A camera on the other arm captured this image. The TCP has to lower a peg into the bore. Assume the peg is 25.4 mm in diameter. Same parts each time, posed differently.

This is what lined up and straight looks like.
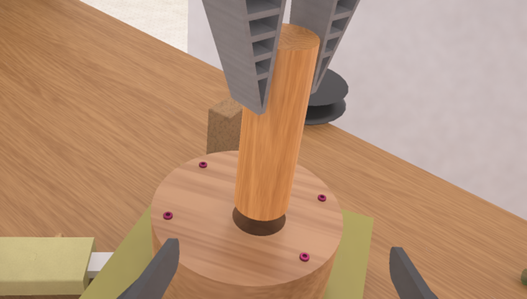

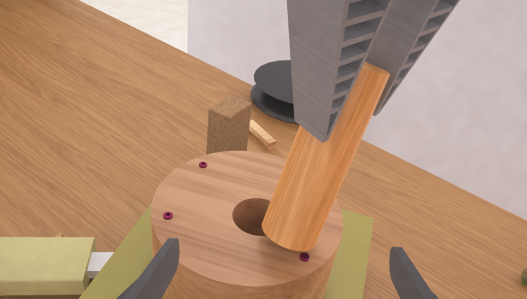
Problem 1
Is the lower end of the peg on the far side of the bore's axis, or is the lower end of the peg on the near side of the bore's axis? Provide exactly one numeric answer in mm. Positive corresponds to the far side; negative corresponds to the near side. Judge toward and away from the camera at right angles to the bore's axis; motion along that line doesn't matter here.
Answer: -12.1
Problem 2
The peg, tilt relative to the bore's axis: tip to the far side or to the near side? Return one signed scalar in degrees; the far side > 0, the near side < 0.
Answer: -16.0
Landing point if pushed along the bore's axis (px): [287, 240]
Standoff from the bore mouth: 4.3 mm

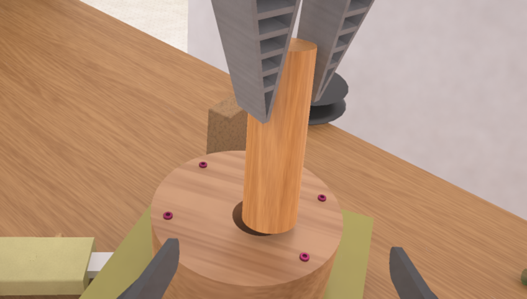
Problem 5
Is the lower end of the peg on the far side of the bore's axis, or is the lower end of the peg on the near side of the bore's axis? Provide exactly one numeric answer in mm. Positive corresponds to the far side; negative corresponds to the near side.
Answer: -3.8
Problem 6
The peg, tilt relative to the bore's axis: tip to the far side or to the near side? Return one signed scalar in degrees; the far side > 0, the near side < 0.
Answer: -10.2
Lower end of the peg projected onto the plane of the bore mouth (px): [268, 223]
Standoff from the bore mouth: 3.8 mm

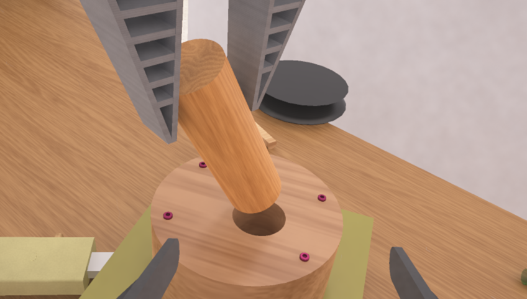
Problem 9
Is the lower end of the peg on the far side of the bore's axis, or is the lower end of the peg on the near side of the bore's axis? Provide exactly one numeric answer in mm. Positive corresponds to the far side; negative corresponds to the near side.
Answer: 3.3
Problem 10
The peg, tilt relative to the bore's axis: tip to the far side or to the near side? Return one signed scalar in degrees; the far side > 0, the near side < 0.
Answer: 20.8
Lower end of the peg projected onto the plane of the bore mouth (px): [251, 210]
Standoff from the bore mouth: 13.6 mm

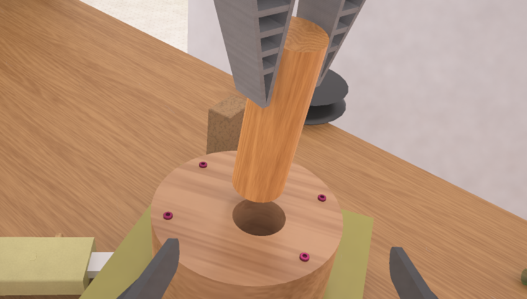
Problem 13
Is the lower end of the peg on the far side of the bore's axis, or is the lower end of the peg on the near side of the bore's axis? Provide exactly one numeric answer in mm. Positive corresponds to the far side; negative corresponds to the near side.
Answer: 10.9
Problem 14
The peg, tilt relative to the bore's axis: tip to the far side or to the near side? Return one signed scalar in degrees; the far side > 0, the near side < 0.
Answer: 7.2
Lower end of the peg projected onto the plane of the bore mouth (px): [255, 200]
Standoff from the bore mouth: 11.6 mm

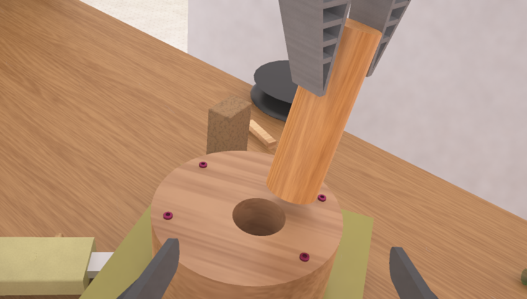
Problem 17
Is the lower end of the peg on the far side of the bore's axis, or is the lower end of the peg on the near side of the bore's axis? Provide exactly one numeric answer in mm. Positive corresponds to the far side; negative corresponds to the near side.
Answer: 10.5
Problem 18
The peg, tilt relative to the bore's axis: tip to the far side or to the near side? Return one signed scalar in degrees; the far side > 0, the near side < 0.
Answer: -10.4
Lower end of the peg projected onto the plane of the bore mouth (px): [288, 206]
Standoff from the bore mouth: 11.4 mm

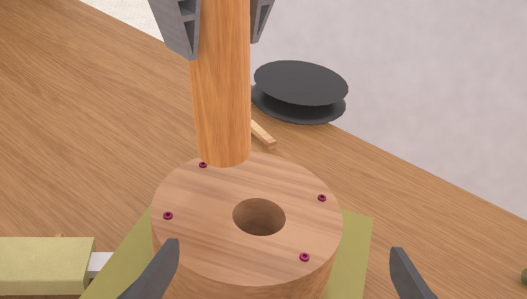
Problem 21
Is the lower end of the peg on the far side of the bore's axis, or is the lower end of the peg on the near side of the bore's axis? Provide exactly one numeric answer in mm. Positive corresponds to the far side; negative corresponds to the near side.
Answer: 18.7
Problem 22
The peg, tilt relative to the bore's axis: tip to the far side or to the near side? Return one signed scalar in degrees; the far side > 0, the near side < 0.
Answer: 6.2
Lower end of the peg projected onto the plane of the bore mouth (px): [221, 186]
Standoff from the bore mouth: 23.1 mm

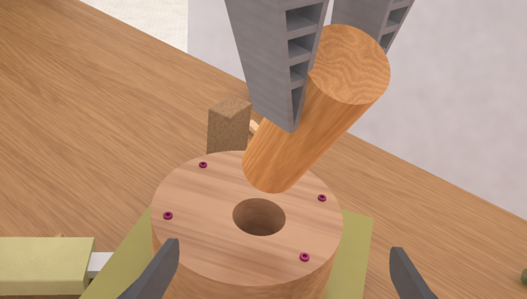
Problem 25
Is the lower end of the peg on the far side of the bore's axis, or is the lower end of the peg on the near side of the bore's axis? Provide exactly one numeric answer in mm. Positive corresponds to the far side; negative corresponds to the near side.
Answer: -3.0
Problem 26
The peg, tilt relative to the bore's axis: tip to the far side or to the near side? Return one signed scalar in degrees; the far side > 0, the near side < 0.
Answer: 30.0
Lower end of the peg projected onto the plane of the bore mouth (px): [262, 221]
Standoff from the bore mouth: 33.5 mm
